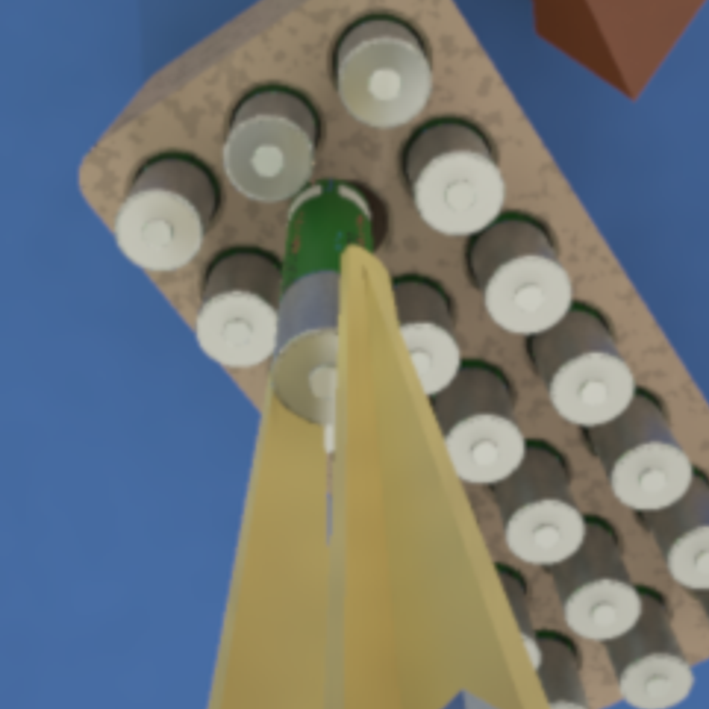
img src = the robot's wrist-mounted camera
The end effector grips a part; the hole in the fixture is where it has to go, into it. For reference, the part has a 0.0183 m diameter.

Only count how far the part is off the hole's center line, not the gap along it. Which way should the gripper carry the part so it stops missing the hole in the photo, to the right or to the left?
It should carry it to the right.
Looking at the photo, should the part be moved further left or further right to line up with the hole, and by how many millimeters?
Further right, 4 mm
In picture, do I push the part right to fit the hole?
Yes
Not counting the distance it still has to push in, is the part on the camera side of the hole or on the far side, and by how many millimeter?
On the camera side, 3 mm.
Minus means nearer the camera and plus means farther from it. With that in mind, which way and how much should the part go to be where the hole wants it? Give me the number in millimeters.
+3 mm
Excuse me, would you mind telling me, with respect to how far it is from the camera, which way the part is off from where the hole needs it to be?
Too near the camera
